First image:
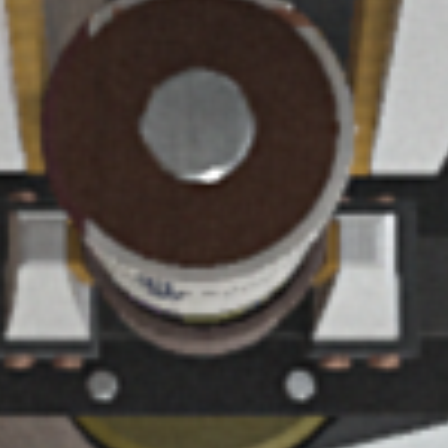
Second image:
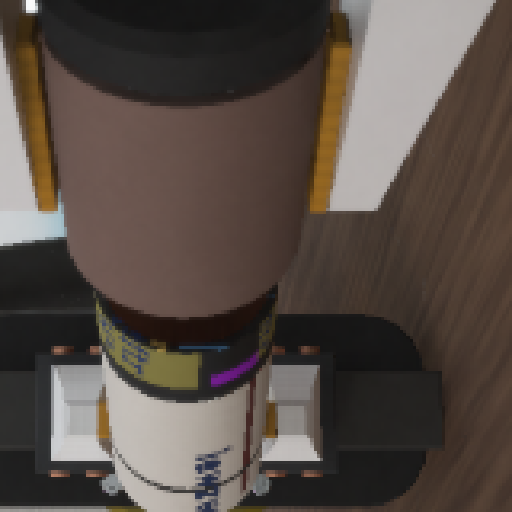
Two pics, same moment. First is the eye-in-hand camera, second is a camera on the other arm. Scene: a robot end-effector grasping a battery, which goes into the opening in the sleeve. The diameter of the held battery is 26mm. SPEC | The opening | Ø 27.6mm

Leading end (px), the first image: (199, 208)
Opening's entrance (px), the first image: (203, 216)
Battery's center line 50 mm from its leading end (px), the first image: (197, 126)
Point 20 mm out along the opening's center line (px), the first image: (203, 192)
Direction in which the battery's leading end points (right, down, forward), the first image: [-0.01, 0.16, 0.99]
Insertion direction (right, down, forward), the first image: [-0.01, 0.16, 0.99]
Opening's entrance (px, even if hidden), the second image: (183, 224)
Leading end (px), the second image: (186, 275)
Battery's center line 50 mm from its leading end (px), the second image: (187, 452)
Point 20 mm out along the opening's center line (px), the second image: (183, 314)
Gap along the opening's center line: 10.3 mm
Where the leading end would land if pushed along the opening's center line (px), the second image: (186, 227)
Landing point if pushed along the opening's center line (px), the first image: (199, 220)
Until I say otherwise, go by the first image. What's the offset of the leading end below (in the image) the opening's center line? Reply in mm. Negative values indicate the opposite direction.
0.5
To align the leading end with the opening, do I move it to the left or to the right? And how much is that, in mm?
Right, 0.5 mm
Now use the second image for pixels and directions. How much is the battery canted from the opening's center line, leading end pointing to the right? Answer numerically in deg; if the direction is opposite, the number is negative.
-0.3
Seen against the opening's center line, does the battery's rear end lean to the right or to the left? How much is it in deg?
Right, 0.3°
